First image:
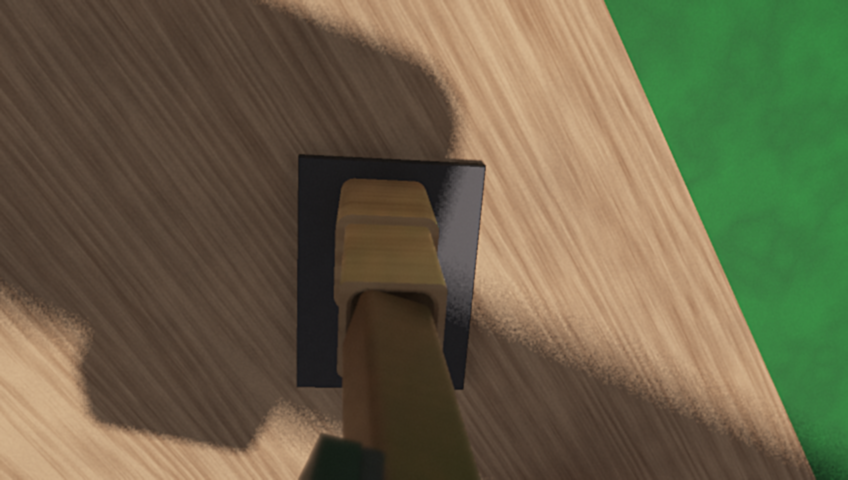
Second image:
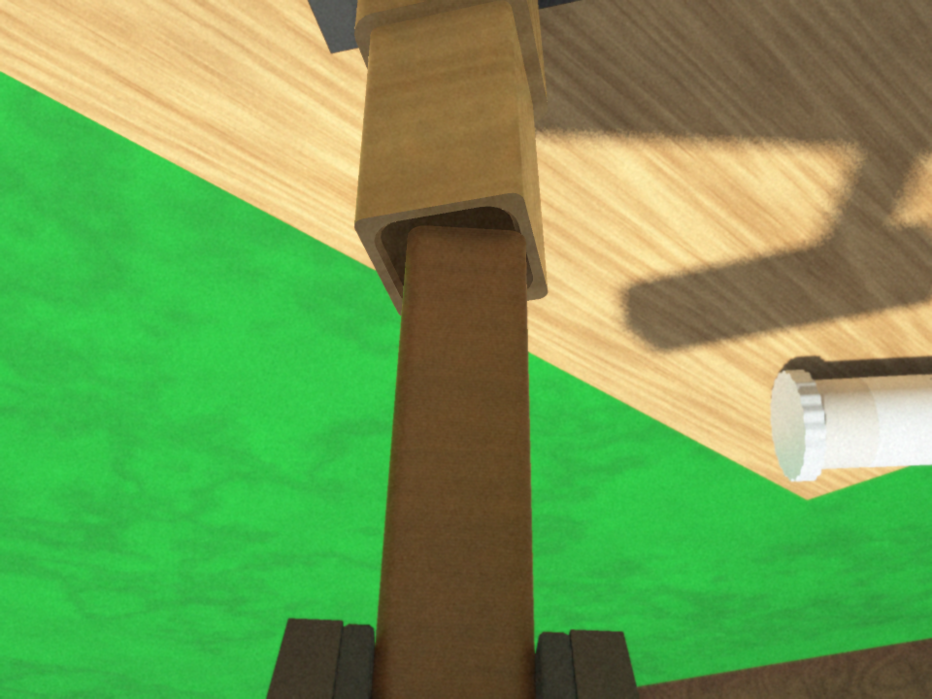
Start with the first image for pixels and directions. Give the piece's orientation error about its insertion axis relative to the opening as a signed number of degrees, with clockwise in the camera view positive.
17°

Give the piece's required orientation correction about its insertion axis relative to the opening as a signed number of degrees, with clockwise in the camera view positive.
-17°

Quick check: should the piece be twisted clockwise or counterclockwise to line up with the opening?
counterclockwise

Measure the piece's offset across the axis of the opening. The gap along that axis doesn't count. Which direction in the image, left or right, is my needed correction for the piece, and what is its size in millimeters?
Right, 0.8 mm

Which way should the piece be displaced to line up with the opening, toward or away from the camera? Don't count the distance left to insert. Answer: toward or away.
away

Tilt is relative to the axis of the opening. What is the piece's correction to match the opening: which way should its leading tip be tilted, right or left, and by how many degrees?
Right, 2 degrees
